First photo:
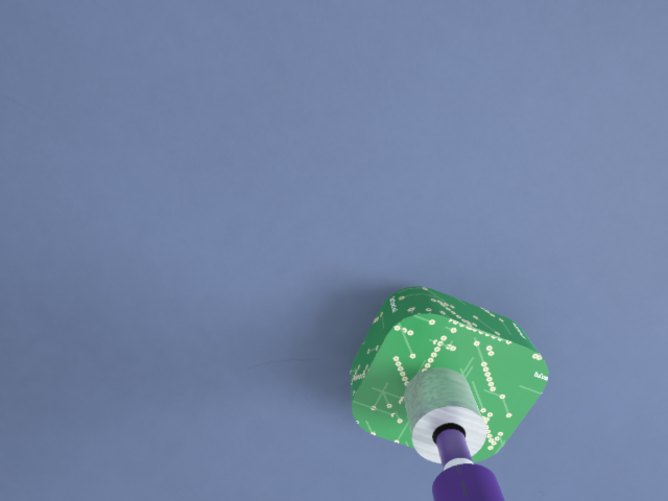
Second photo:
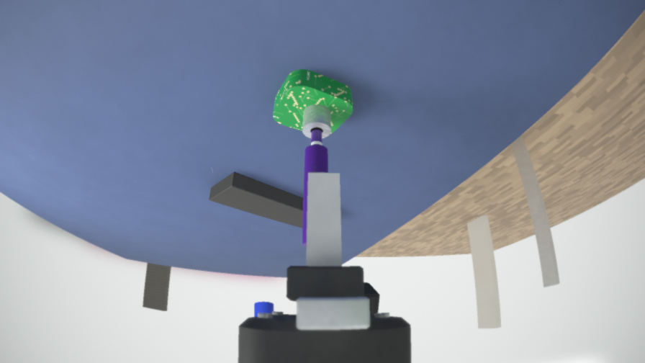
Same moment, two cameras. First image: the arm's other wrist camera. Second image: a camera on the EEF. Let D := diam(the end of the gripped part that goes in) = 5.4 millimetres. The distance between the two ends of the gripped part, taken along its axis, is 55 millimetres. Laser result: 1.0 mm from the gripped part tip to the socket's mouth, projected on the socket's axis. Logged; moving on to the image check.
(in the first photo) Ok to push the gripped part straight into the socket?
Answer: Yes. It's lined up and straight, so slide it straight in.
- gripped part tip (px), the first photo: [450, 439]
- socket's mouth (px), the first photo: [449, 435]
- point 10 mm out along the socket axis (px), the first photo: [462, 480]
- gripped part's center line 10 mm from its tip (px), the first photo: [464, 485]
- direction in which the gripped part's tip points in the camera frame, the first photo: [0.01, -0.37, 0.93]
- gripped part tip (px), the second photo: [316, 132]
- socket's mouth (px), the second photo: [316, 131]
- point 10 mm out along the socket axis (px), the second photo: [316, 148]
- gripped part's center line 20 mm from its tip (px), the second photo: [316, 168]
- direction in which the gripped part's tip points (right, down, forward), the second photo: [0.00, -0.90, 0.43]
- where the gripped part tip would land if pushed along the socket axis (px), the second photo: [316, 131]
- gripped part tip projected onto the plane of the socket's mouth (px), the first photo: [449, 435]
